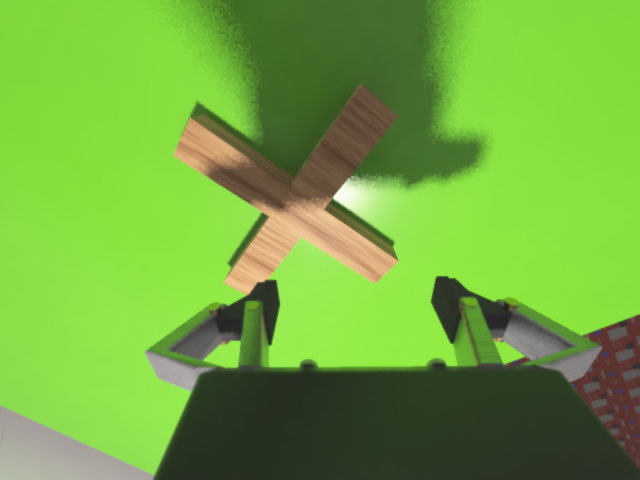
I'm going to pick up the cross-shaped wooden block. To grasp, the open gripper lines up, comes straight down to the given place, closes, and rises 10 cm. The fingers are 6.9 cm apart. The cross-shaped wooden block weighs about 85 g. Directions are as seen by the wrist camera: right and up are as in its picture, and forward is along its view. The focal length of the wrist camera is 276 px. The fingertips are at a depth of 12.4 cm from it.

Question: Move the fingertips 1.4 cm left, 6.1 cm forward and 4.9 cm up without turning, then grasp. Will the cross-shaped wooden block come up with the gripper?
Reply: No

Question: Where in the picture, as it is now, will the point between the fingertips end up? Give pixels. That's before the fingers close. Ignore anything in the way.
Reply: (322, 201)

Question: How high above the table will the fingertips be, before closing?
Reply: 0.8 cm
